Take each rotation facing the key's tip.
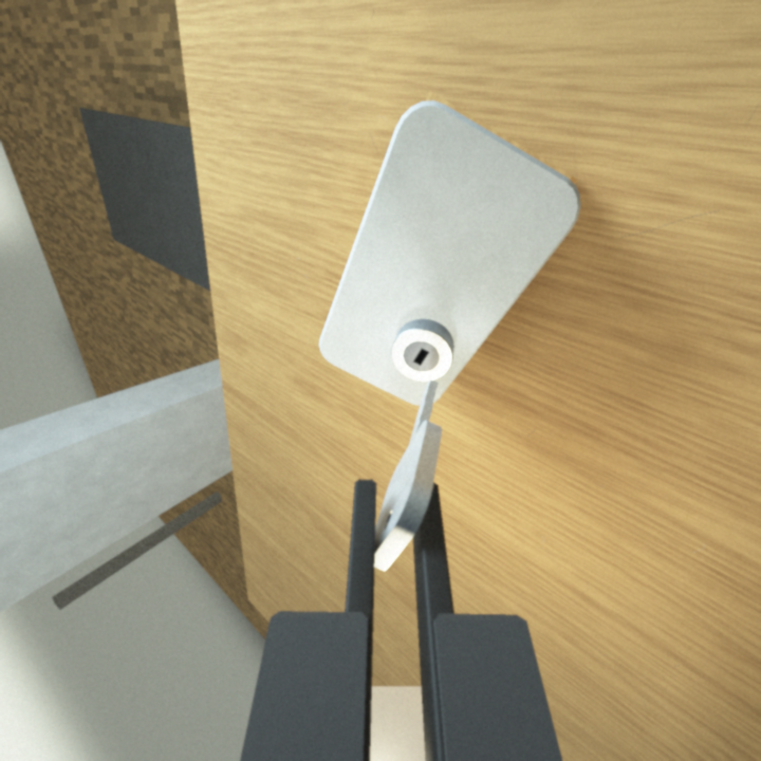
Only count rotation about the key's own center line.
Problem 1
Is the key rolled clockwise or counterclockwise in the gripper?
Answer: counterclockwise
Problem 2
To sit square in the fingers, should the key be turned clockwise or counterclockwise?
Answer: clockwise
